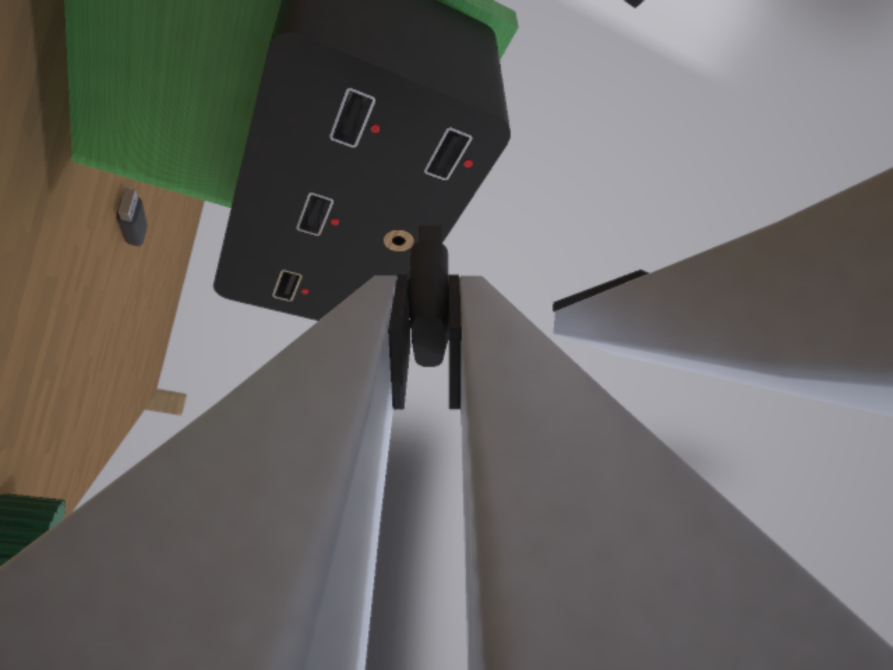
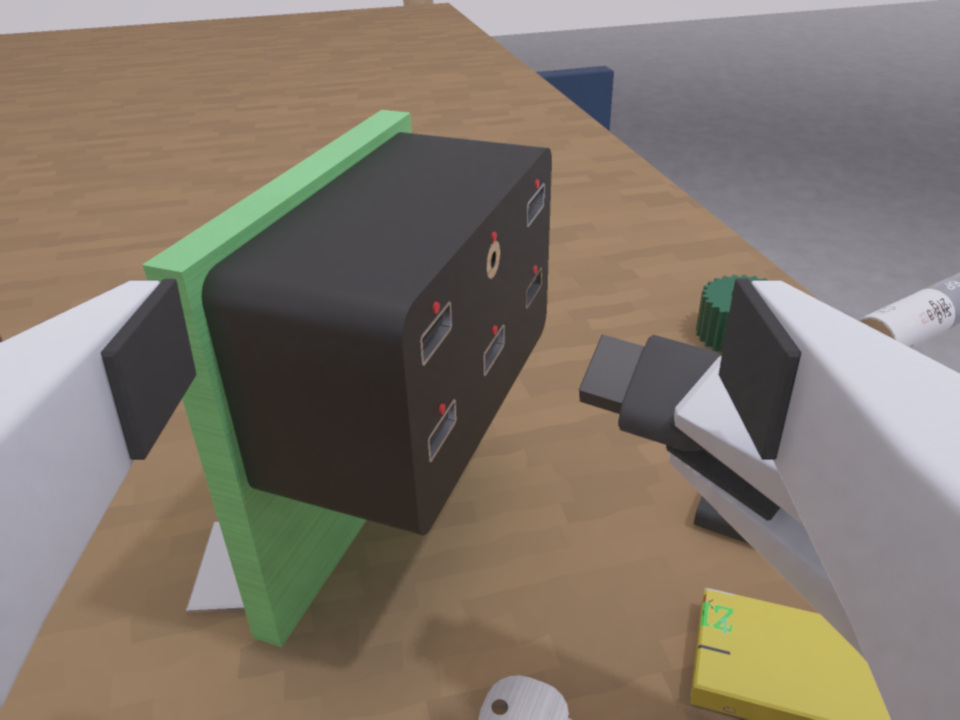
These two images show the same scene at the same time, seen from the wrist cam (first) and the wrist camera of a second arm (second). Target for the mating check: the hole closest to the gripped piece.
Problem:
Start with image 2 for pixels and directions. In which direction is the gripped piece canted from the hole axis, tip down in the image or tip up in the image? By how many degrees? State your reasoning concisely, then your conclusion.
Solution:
Tip at (590, 367)
10 mm back along its center line: (643, 383)
If it were straight, that would be at (645, 378)
The difference has a component of 5.6 px down in the image
At about 5.64 px/mm, that's 5.6 / 5.64 = 1.0 mm
Its back end leans asin(1.0 / 10) = 6° that way, so its tip points up in the image
So: Up, 6°
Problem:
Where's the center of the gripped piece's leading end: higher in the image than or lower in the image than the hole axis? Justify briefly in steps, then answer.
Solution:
Tip at (590, 367), hole at (436, 332)
Gap along the axis ≈ 28.8 mm
Pushed straight in, it lands at (443, 339)
Its miss has a component of 5.4 px down in the image
Scale that way ≈ 5.28 px/mm
Offset = 5.4 / 5.28 = 1.0 mm
So: Lower
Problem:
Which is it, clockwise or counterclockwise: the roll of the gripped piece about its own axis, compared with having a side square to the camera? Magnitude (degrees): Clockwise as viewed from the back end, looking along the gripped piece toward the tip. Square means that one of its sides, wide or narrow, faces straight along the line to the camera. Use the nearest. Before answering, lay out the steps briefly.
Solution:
Across its tip, its midline runs from (578, 395) to (601, 340)
Square to the camera, that would run from (580, 399) to (600, 335)
So it's rolled about 28° clockwise
So: Clockwise, 28°
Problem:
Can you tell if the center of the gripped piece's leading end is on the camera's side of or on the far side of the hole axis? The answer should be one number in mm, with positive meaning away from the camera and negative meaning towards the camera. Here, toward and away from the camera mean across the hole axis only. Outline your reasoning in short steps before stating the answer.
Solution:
Image 2: tip at (590, 367), hole at (436, 332)
Image 1: tip at (430, 248), hole at (447, 155)
Let g be the gap along the axis, d the offset away from image 2's camera, and s the offset downward in image 2
s ≈ 1.0 mm
In image 2 it looks 28.4 mm out along the axis: 0.93 g + 0.36 d = 28.4
In image 1 it looks -4.4 mm across the axis (right is positive): -0.89 d - 0.45 s = -4.4
Solving: g = 28.8 mm, d = 4.4 mm
So: 4.4
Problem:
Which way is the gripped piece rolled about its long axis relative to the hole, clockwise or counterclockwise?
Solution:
Counterclockwise
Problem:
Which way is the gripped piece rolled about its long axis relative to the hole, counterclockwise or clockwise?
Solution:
Counterclockwise
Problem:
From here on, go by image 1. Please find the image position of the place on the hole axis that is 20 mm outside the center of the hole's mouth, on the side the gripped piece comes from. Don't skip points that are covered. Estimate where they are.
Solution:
(450, 214)
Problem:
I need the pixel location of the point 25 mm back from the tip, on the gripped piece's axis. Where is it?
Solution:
(428, 338)
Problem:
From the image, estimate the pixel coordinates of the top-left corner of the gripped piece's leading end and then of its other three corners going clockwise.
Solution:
(418, 224), (441, 224), (442, 269), (420, 269)
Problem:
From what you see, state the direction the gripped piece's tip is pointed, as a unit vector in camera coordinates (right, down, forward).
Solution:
[0.00, -0.76, 0.65]
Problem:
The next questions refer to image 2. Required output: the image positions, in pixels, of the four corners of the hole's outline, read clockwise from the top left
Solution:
(449, 303), (450, 327), (423, 363), (421, 338)
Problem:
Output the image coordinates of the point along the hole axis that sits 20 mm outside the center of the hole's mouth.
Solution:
(539, 352)
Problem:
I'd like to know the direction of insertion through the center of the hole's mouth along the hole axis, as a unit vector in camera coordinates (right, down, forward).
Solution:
[-0.94, -0.18, 0.30]
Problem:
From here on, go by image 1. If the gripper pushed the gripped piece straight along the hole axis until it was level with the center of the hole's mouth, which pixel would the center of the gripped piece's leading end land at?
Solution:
(429, 159)
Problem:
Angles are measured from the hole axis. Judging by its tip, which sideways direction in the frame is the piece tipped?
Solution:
Right
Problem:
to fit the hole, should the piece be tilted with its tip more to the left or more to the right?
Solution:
left
